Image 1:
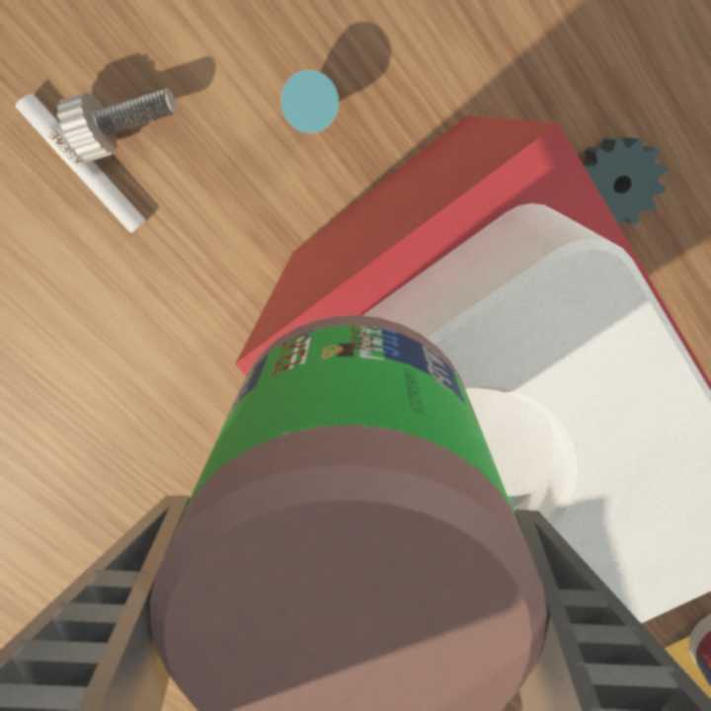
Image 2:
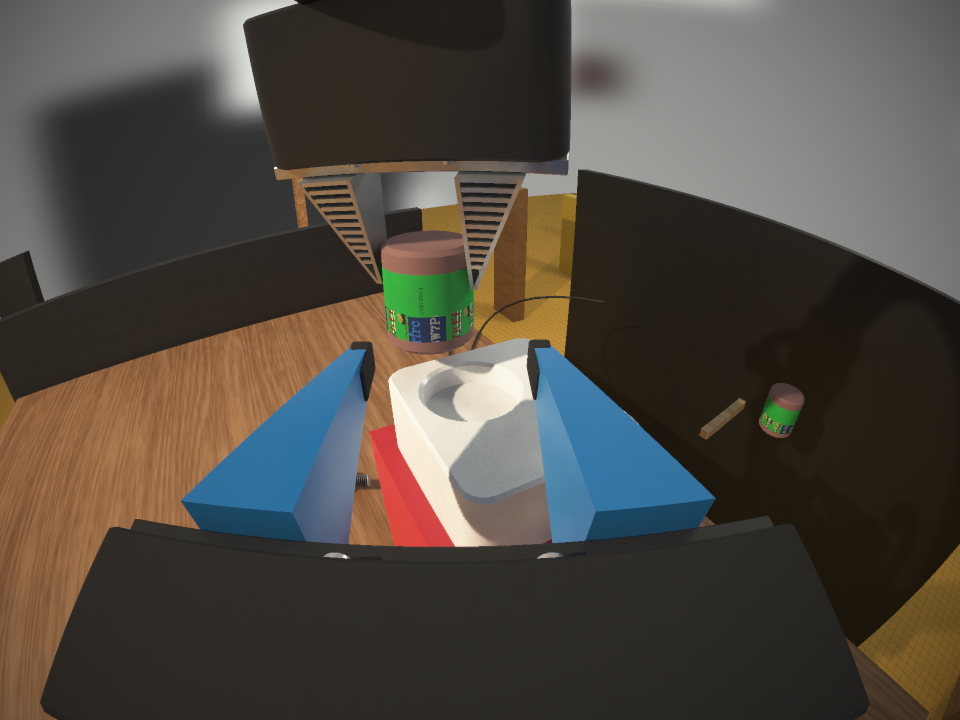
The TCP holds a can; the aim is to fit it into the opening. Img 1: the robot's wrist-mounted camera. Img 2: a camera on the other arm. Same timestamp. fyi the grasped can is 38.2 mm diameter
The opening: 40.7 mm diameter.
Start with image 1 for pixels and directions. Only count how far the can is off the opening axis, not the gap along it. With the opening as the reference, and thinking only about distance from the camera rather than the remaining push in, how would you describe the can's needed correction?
Further from the camera
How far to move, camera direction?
24.1 mm away from the camera.
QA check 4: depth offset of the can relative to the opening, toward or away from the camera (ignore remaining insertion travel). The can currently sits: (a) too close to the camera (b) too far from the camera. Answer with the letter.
a
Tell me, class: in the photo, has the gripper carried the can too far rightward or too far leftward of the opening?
It has carried it too far leftward.
